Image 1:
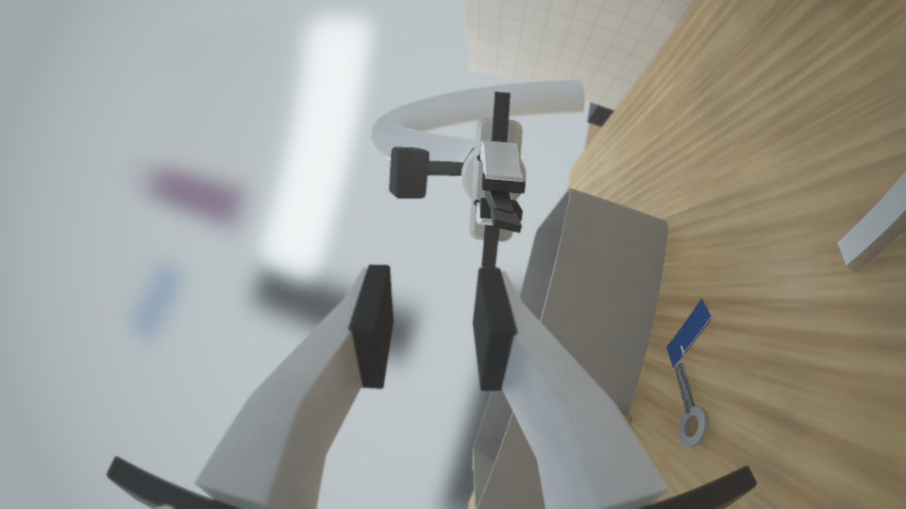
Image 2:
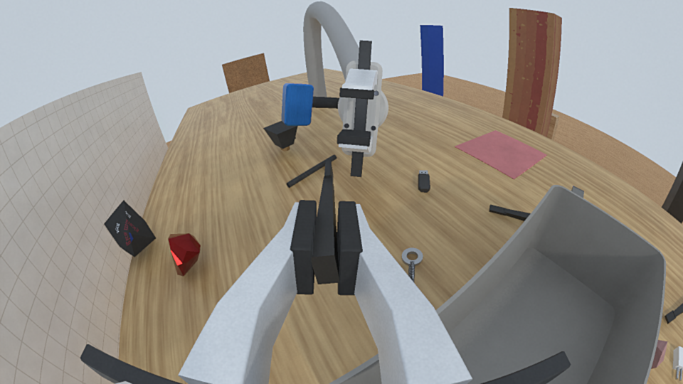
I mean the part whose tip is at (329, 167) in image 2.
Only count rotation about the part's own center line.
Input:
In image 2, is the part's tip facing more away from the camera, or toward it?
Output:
away
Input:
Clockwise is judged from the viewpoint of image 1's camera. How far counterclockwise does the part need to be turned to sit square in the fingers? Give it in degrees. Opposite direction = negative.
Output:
+10
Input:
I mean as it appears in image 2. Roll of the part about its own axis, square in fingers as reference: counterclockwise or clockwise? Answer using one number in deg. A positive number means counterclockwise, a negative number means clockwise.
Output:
+10
